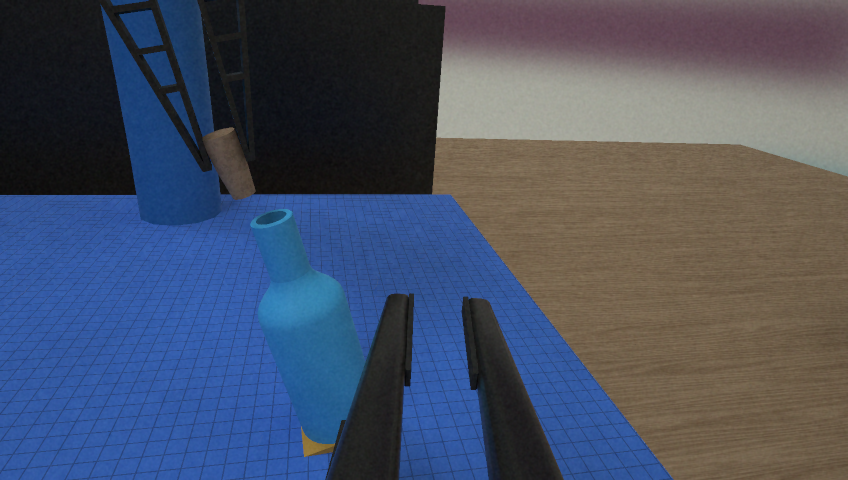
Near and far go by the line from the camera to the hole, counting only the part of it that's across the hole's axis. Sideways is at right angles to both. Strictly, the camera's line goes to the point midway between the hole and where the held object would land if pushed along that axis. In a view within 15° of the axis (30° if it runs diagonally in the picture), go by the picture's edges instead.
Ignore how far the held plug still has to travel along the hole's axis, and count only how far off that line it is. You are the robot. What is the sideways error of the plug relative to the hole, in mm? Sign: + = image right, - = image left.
-6.6 mm

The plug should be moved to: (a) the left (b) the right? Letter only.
b

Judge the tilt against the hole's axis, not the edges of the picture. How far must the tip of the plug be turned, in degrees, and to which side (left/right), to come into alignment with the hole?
3 degrees, left
